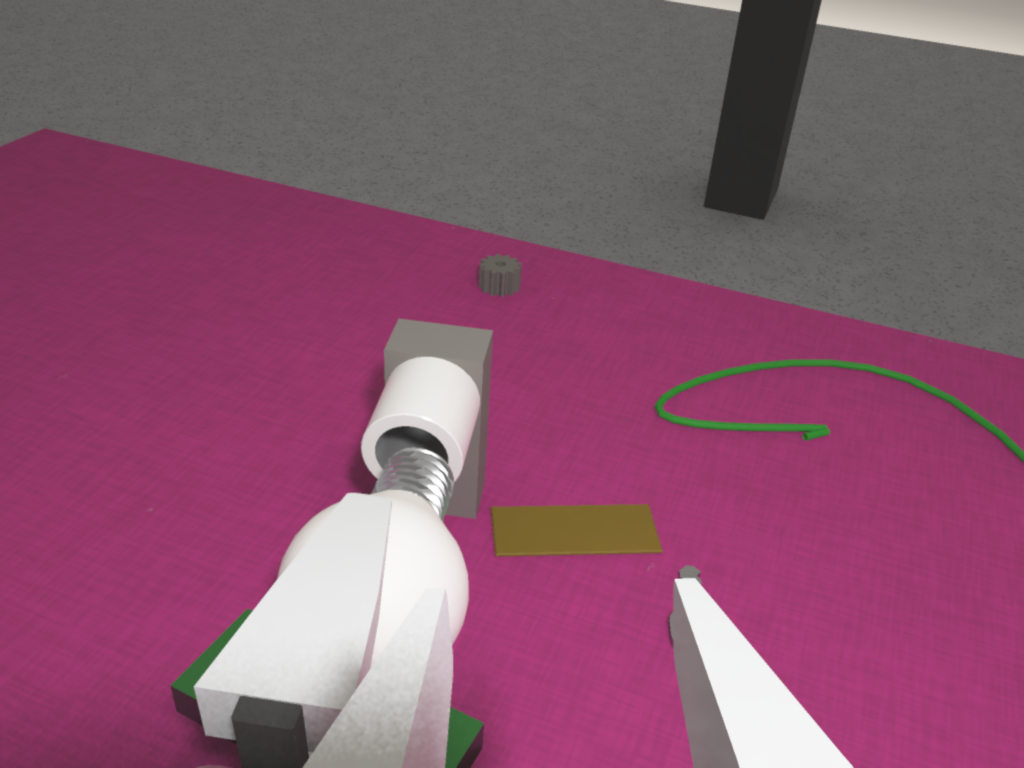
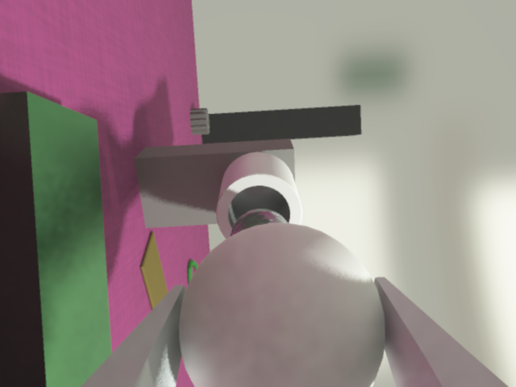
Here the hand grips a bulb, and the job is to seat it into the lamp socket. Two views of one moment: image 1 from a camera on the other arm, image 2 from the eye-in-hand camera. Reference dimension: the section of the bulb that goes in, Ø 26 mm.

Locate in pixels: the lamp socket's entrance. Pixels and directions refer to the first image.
(411, 456)
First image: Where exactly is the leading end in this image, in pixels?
(419, 476)
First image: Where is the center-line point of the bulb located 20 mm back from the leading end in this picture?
(405, 510)
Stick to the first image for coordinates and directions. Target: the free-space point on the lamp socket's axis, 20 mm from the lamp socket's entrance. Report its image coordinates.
(398, 492)
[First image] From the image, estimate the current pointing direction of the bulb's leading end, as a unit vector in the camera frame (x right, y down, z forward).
[0.15, -0.50, 0.86]
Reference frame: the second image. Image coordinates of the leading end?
(260, 236)
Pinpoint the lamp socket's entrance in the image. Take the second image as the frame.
(259, 215)
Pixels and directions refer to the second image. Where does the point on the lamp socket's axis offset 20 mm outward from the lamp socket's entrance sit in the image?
(260, 234)
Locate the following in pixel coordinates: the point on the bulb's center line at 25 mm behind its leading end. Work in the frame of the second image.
(267, 265)
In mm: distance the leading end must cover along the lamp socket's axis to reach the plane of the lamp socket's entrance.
10.3 mm
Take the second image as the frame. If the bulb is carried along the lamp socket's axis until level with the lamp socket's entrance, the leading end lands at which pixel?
(260, 226)
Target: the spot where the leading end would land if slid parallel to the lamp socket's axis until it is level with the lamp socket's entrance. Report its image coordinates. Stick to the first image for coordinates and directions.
(425, 457)
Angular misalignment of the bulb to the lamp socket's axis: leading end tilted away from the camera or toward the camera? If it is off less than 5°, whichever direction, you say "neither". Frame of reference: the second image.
neither
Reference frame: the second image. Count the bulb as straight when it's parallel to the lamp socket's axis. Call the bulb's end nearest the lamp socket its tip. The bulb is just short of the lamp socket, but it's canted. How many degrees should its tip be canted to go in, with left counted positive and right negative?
-5°
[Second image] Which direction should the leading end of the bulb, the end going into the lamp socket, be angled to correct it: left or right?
right
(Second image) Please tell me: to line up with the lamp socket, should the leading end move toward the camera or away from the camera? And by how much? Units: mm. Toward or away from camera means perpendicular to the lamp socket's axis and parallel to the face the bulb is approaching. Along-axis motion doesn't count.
5.2 mm toward
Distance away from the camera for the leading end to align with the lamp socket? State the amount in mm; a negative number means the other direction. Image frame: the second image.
-5.2
